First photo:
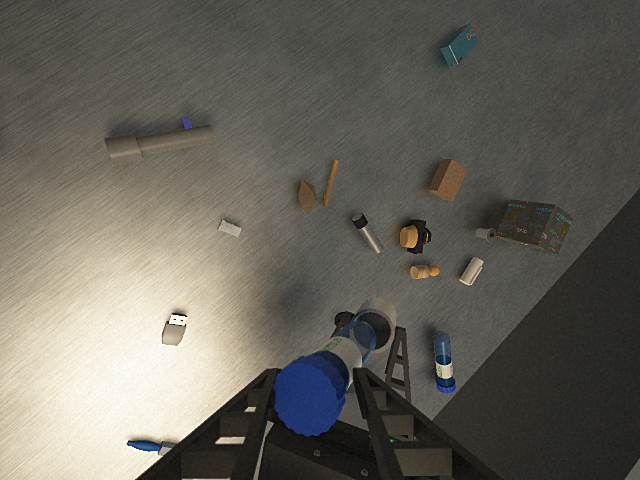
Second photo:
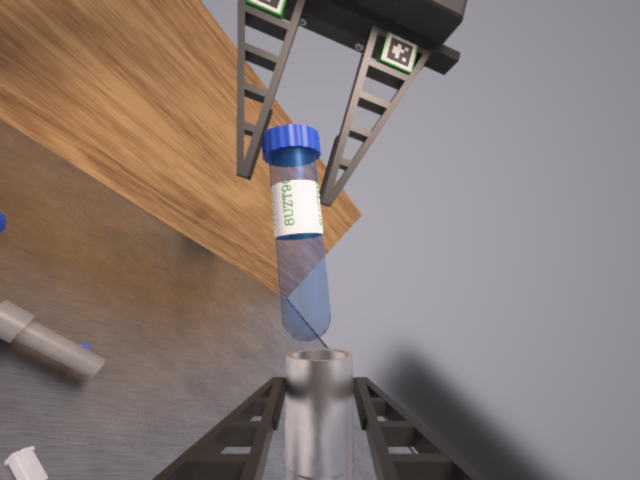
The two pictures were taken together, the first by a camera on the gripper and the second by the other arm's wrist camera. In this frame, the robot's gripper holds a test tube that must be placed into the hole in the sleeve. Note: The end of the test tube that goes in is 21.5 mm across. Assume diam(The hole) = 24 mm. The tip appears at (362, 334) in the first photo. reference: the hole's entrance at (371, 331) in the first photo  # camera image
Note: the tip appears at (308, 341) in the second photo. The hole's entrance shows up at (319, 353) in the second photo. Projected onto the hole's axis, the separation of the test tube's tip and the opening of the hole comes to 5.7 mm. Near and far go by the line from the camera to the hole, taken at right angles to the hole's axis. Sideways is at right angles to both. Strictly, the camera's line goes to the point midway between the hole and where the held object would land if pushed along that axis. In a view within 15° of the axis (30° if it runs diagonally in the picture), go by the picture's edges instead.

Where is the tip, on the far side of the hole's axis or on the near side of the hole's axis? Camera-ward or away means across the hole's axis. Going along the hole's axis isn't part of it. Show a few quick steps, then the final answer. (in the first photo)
The first photo: tip at (362, 334), hole at (371, 331)
The second photo: tip at (308, 341), hole at (319, 353)
Let g be the gap along the axis, d the offset away from the first photo's camera, and s the offset to the right in the first photo
s ≈ -4.3 mm
In the first photo it looks 4.2 mm out along the axis: 0.28 g + 0.96 d + 0.03 s = 4.2
In the second photo it looks 5.2 mm out along the axis: 0.98 g - 0.18 d - 0.03 s = 5.2
Solving: g = 5.7 mm, d = 2.8 mm
Answer: far side

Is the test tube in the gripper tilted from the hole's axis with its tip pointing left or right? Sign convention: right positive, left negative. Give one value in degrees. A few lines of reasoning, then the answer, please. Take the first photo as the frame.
Tip at (362, 334)
50 mm back along its center line: (338, 361)
If it were straight, that would be at (348, 362)
The difference has a component of 10.0 px left
At about 2.11 px/mm, that's 10.0 / 2.11 = 4.7 mm
Its back end leans asin(4.7 / 50) = 5° that way, so its tip points right
Answer: +5

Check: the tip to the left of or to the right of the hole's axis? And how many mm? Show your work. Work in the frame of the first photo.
Tip at (362, 334), hole at (371, 331)
Gap along the axis ≈ 5.7 mm
Pushed straight in, it lands at (363, 332)
Its miss has a component of 6.9 px left
Scale that way ≈ 1.6 px/mm
Offset = 6.9 / 1.6 = 4.3 mm
Answer: 4.3 mm left

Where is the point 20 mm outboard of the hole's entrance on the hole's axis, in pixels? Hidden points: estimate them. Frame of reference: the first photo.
(367, 340)

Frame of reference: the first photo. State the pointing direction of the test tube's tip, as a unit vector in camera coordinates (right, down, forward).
[0.35, 0.00, 0.94]

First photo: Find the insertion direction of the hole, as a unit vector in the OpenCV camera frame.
[0.25, 0.00, 0.97]

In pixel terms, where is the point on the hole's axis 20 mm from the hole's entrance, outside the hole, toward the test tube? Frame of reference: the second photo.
(319, 307)

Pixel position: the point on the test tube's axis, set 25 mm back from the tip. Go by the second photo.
(303, 283)

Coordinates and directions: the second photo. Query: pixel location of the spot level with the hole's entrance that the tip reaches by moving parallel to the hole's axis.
(308, 354)

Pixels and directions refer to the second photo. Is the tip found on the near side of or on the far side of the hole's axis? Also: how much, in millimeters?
2.0 mm to the near side

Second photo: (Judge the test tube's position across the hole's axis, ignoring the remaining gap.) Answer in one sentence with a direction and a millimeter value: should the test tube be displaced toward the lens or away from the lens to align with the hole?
It should be displaced 2.0 mm away from the lens.

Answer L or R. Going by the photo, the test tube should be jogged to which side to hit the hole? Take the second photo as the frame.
R
